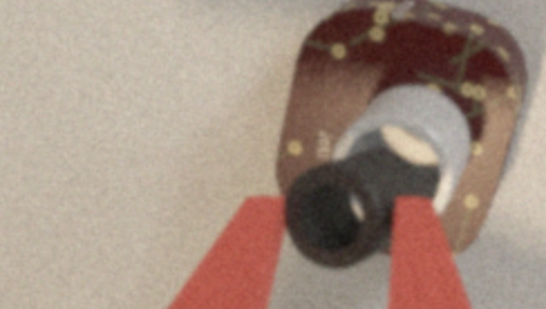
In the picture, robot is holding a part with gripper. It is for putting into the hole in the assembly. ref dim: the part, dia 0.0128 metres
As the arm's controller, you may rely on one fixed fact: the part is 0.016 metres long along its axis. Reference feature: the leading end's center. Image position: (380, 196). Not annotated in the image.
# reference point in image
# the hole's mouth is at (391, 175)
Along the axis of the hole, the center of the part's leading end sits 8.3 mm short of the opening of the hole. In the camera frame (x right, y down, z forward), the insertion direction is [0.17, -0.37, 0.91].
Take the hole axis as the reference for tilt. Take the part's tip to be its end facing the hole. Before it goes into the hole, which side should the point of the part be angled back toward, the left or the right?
It should be angled back toward the left.
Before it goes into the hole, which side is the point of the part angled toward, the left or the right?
It's angled toward the right.
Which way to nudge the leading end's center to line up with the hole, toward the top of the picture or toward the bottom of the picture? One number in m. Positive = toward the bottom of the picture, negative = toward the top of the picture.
-0.0001
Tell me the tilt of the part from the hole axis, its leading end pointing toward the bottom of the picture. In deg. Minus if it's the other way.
9.3
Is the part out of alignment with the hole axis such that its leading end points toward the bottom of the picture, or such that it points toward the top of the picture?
down
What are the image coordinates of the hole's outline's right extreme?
(440, 178)
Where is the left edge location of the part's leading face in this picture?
(335, 192)
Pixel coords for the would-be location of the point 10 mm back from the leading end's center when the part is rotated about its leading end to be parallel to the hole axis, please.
(362, 223)
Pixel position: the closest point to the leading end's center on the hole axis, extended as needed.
(377, 195)
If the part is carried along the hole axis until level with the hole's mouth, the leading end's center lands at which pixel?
(393, 176)
